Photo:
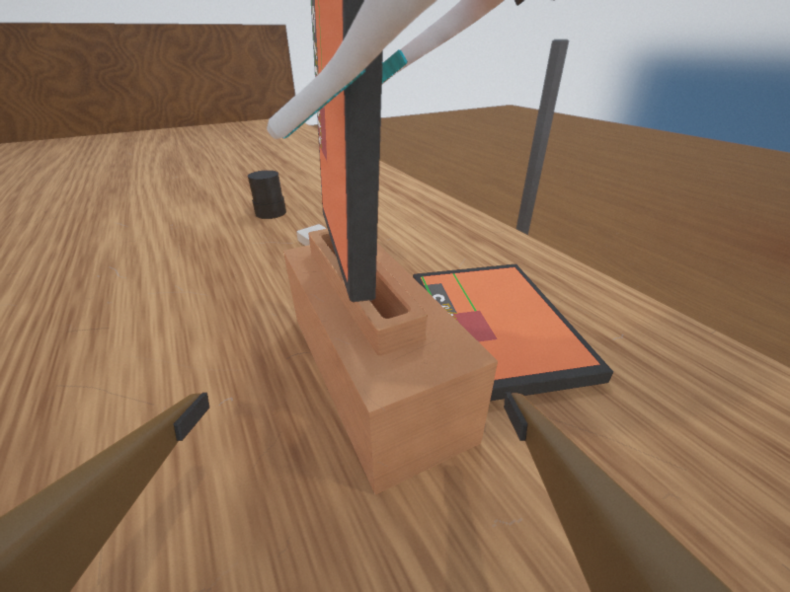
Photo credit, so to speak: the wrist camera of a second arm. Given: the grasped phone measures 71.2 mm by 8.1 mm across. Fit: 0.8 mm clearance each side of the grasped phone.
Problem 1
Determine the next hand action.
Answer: Tilt the grasped phone's upper end 4 degrees left, pivoting on its leading end. Roll it 11 degrees counterclockwise, as seen from its upper end. Shift the grasped phone 4.5 mm right and 4.6 mm away from the camera. Then push it straight in.
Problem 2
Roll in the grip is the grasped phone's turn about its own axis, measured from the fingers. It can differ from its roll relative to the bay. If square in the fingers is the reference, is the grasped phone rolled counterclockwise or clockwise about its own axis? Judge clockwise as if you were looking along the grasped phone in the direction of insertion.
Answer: Counterclockwise
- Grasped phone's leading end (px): (344, 248)
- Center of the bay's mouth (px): (357, 265)
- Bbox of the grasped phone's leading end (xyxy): [323, 212, 374, 302]
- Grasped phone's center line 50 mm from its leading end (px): (340, 100)
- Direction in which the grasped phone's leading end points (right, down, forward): [-0.05, 0.83, 0.56]
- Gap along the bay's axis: 10.4 mm
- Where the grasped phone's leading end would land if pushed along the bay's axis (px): (346, 272)
